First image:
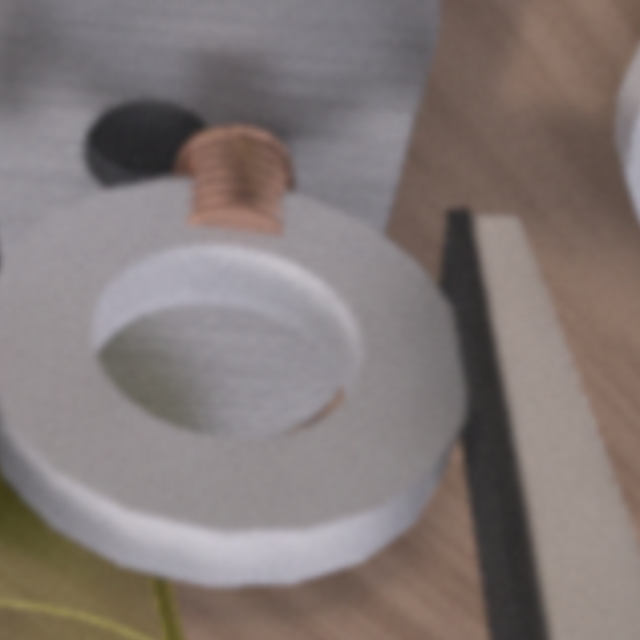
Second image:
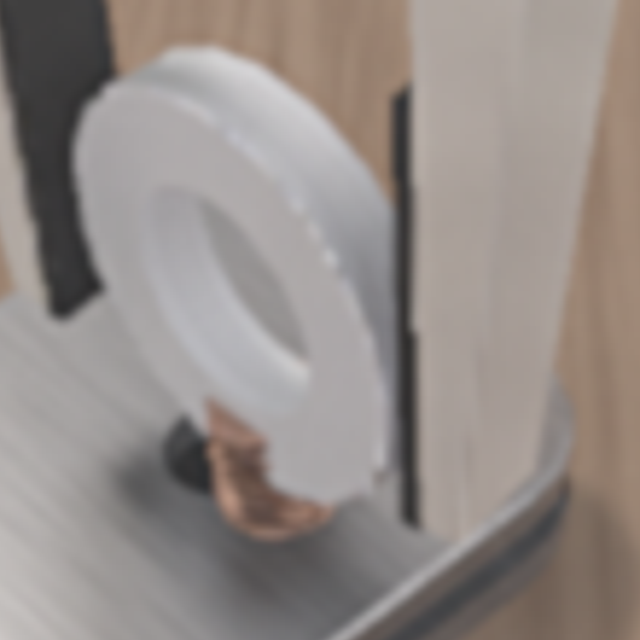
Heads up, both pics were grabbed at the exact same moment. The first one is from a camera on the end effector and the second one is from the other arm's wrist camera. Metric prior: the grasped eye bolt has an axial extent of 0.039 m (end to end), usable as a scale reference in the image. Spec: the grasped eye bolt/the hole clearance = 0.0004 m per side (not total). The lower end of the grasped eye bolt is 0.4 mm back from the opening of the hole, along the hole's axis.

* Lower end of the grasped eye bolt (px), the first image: x=235, y=170
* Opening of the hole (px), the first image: x=149, y=152
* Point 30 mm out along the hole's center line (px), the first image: x=138, y=434
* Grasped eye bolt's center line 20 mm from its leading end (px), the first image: x=224, y=343
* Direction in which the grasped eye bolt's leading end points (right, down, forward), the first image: [0.04, -0.66, 0.75]
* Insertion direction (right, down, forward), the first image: [-0.02, -0.68, 0.74]
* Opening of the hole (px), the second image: x=228, y=448
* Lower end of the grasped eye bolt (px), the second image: x=279, y=495
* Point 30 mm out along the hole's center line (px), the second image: x=198, y=164
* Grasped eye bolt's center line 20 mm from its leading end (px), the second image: x=255, y=305
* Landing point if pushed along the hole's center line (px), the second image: x=279, y=499
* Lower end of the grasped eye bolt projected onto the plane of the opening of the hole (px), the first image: x=235, y=167

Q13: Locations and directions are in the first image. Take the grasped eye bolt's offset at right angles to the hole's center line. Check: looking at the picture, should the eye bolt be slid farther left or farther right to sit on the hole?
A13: Farther left

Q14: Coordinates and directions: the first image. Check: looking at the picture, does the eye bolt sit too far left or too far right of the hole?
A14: Too far right

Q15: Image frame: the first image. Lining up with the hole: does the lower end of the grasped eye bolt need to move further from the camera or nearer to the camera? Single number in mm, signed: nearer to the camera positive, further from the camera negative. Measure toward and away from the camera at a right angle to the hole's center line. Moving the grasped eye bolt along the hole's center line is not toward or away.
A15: 1

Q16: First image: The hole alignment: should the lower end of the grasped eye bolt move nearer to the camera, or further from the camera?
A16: Nearer

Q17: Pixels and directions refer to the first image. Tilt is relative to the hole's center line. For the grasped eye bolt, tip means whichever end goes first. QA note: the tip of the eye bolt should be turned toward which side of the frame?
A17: Left

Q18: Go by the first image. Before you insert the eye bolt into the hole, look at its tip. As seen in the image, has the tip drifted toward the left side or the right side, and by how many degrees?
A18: The right side, 3 degrees

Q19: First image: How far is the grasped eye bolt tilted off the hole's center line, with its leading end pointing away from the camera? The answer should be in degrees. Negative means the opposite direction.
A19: 1
